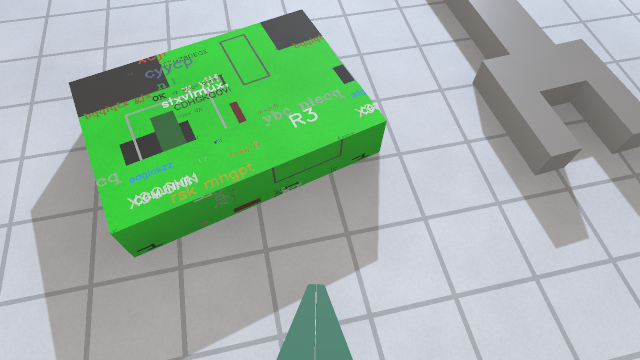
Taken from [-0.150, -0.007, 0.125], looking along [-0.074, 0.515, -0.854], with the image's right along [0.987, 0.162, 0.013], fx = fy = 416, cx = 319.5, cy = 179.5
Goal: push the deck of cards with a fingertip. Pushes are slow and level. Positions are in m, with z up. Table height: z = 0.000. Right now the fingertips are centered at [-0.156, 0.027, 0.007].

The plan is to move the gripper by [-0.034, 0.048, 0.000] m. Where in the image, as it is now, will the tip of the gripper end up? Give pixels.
[242, 142]

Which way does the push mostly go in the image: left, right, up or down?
up

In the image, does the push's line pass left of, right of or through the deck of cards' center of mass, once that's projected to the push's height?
Through it

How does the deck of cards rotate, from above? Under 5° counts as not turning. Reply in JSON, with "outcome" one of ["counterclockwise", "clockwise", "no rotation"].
{"outcome": "no rotation"}
